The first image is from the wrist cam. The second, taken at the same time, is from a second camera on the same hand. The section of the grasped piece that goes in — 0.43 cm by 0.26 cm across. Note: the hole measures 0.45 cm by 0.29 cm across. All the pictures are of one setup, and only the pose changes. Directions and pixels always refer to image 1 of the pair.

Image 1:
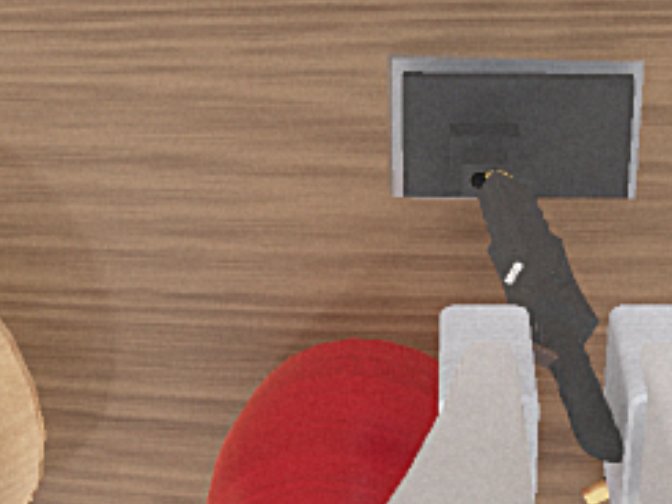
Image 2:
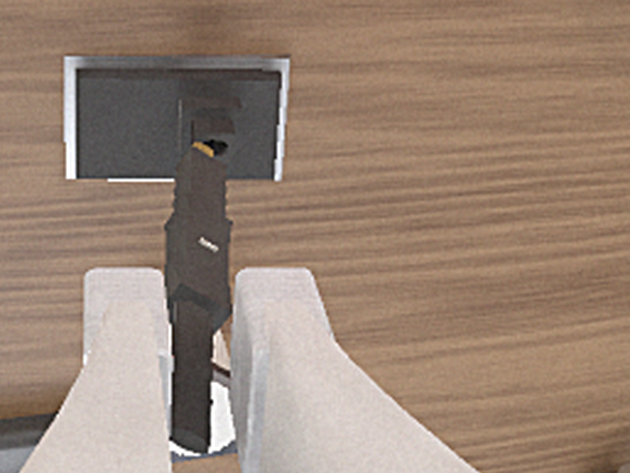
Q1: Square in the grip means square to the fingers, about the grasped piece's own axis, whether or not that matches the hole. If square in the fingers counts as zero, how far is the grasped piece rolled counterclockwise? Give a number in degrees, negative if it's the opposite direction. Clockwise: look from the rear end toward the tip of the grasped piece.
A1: -31

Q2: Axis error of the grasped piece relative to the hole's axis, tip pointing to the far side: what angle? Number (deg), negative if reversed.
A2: +2

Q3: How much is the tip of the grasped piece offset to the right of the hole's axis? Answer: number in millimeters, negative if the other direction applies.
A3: +2

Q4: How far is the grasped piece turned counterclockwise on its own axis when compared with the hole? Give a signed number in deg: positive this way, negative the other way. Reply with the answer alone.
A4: -31

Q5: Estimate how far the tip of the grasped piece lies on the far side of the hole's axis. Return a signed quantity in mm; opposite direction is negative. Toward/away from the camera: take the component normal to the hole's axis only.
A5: 0
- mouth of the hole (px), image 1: (485, 180)
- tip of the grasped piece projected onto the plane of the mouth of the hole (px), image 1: (499, 178)

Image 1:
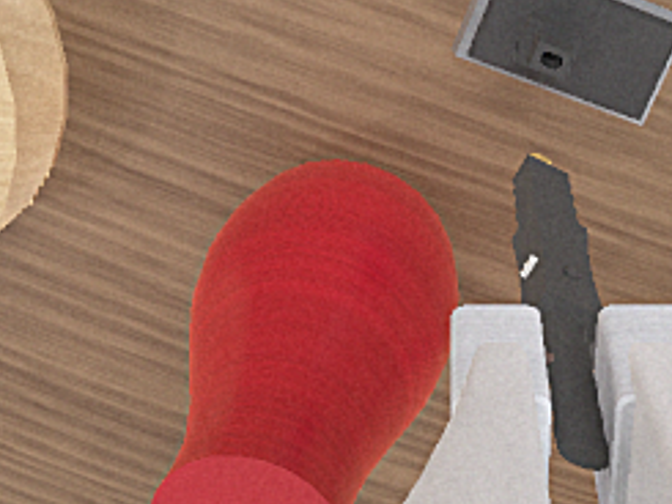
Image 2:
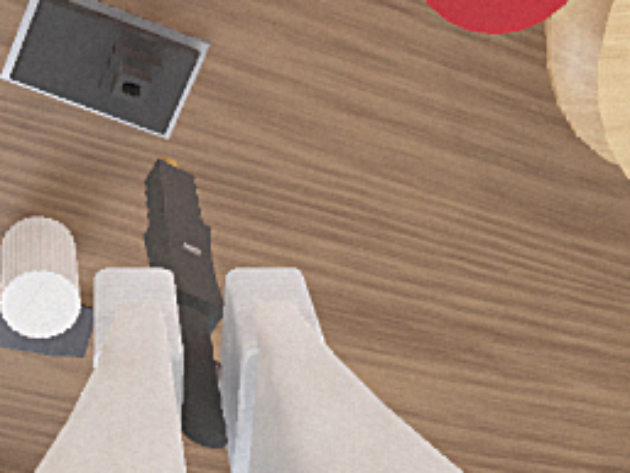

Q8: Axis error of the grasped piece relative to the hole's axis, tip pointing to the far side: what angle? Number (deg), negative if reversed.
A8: 0

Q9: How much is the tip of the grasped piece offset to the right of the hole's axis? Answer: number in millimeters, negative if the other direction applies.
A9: -5

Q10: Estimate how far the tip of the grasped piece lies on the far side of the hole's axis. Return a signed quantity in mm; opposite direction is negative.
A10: +1
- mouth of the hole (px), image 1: (551, 60)
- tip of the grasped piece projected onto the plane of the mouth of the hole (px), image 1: (524, 71)

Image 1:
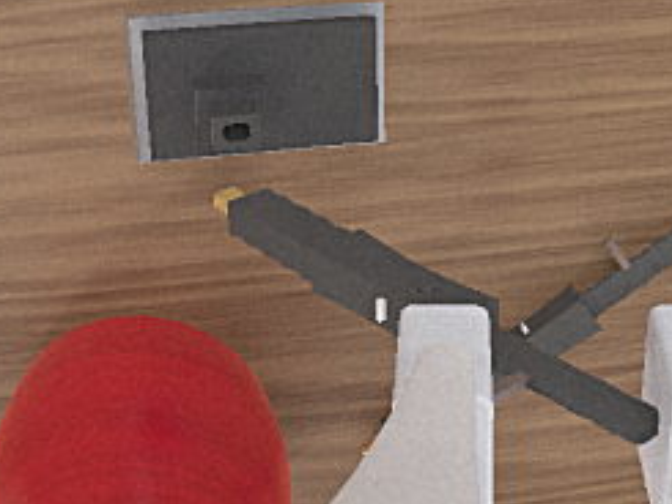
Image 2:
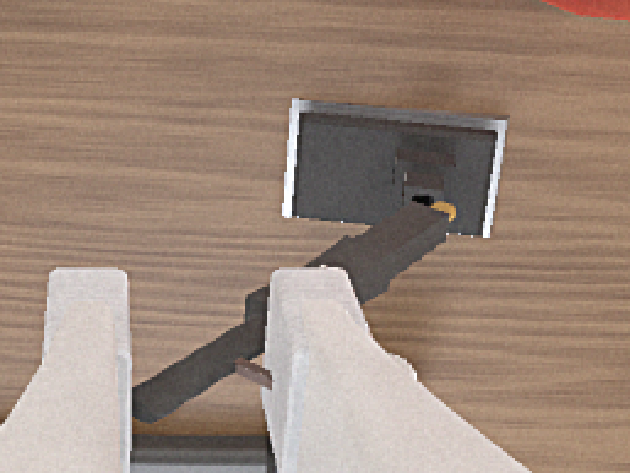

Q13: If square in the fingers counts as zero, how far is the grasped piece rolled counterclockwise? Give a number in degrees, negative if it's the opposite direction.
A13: -1

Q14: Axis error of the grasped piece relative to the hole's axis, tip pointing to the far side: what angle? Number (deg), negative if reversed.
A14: -6

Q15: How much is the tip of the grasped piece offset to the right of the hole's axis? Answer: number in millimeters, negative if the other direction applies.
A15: -4

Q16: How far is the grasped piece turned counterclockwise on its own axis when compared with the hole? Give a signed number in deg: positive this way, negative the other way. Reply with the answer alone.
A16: 0

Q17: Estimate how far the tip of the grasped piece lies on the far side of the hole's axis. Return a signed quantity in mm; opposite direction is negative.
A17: +4
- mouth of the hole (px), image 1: (236, 132)
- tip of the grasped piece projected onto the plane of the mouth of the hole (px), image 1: (218, 163)

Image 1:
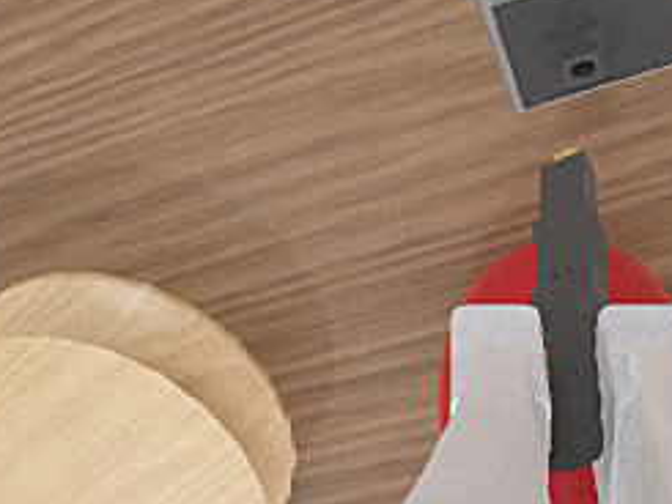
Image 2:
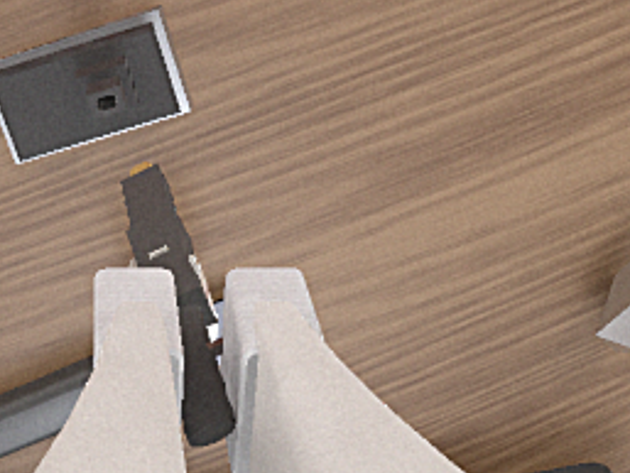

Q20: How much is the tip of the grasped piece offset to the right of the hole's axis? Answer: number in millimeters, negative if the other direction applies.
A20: -6

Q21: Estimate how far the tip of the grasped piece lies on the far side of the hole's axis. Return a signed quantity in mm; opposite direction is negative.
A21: 0
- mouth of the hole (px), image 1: (583, 70)
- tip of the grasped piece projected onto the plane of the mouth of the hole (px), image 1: (550, 78)
